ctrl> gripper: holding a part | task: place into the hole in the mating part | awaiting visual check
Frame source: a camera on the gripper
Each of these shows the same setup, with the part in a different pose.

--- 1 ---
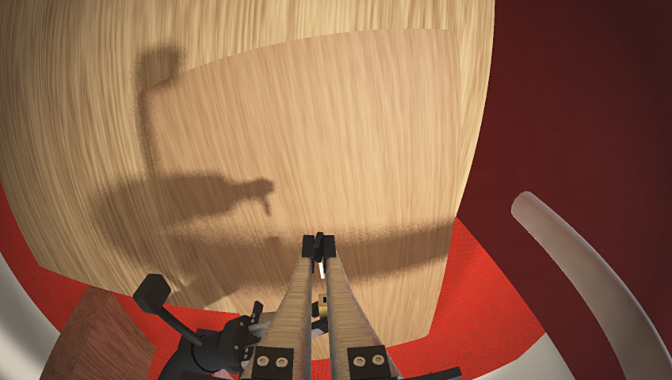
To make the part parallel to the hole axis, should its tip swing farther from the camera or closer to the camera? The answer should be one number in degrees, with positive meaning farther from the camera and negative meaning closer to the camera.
-6
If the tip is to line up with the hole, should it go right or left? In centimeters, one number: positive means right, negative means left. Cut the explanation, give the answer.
-0.07
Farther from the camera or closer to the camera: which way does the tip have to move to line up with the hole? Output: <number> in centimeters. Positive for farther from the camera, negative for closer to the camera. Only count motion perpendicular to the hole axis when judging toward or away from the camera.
-0.11
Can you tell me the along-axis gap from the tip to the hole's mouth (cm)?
2.89 cm

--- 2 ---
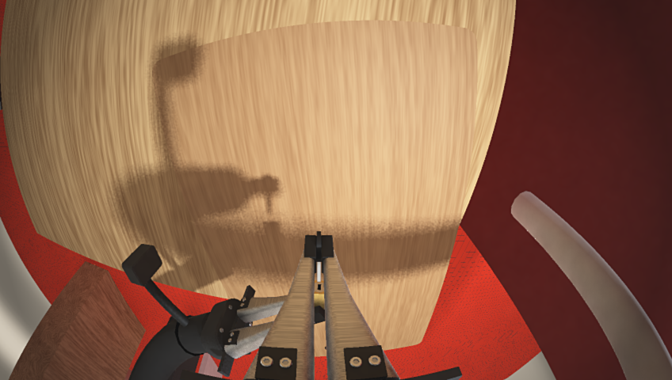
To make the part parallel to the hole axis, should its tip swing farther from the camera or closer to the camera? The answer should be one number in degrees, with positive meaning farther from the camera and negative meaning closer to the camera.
0
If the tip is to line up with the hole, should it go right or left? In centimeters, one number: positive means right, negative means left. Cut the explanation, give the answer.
+0.04
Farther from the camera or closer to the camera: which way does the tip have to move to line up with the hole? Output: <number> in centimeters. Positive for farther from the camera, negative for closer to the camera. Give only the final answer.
+0.29
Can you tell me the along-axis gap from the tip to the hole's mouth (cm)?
1.07 cm

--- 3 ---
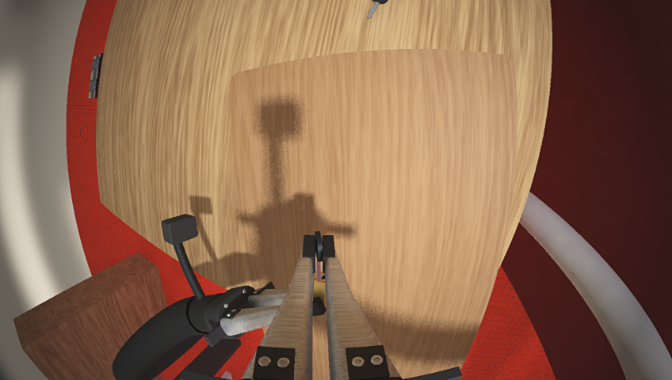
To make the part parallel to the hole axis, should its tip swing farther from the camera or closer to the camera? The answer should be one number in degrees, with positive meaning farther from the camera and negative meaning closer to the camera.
-12
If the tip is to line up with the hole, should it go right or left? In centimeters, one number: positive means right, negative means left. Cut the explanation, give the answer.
+0.39
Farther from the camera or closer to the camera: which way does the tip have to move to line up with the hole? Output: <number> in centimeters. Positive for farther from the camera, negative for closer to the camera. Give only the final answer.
+0.73
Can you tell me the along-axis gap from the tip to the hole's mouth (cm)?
0.05 cm

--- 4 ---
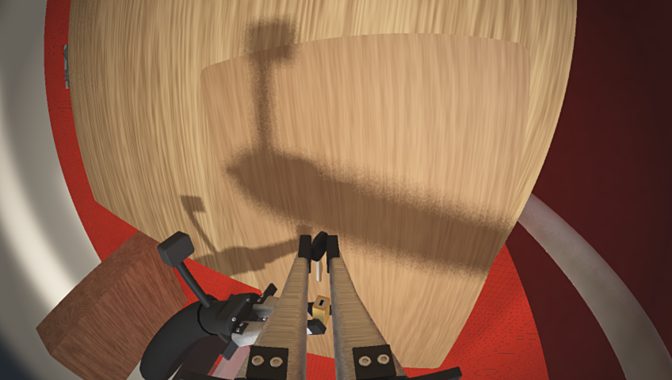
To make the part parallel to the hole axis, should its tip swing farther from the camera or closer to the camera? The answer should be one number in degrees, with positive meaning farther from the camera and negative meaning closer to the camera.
+1
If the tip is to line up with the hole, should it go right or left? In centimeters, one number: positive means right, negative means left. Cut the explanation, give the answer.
+0.18
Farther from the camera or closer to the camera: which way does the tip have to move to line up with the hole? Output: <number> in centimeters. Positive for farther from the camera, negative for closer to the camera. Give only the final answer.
-0.13
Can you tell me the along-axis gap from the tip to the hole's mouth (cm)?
2.83 cm

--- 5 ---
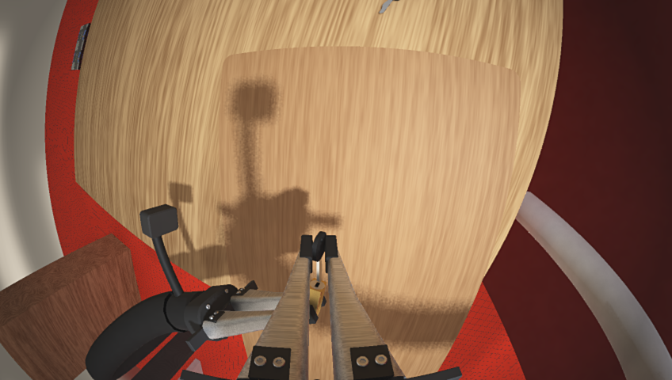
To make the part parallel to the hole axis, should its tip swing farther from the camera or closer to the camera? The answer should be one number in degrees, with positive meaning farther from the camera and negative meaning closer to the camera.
-11
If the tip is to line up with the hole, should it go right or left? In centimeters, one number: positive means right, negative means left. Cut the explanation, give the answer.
-0.11
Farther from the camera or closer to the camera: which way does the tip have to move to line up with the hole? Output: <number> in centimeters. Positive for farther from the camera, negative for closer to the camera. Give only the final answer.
-0.50
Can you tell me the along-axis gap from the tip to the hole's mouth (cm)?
0.08 cm

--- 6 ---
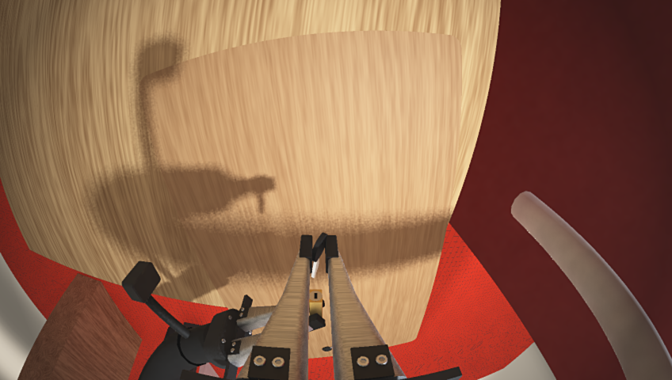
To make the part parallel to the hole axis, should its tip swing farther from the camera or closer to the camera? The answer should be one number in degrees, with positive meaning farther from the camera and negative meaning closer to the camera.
-8
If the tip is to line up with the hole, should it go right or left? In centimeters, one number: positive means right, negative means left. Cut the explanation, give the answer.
+0.13
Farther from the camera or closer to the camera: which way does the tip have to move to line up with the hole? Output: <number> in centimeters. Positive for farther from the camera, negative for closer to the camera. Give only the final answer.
-0.03
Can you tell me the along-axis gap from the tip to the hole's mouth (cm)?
2.48 cm

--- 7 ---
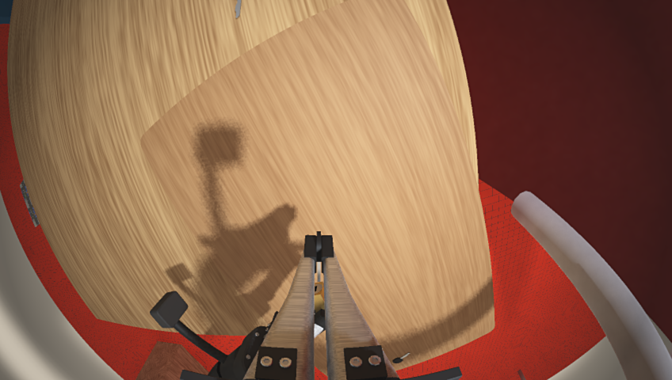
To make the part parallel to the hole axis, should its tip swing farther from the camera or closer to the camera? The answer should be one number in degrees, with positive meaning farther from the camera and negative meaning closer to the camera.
-14
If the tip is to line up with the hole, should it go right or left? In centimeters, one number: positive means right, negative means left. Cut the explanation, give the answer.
-0.58
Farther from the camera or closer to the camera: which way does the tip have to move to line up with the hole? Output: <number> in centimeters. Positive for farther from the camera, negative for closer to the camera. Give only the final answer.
-0.56
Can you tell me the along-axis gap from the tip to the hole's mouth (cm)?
0.16 cm

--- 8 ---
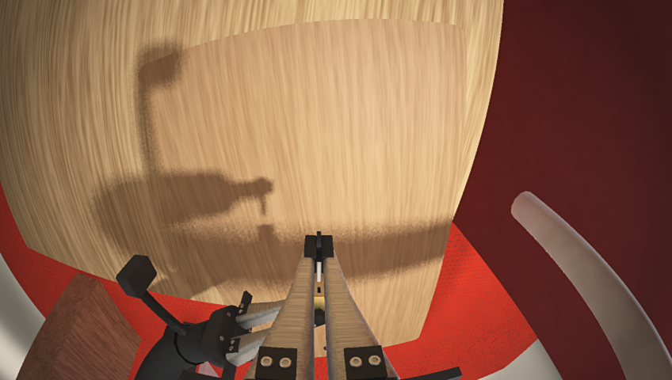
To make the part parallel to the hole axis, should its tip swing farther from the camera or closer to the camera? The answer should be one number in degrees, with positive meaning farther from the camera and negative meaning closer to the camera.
0
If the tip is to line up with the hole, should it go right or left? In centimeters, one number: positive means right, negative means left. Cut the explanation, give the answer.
0.00
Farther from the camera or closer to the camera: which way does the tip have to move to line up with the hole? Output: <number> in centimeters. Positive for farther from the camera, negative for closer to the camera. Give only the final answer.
0.00
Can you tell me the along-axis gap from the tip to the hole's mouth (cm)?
1.16 cm
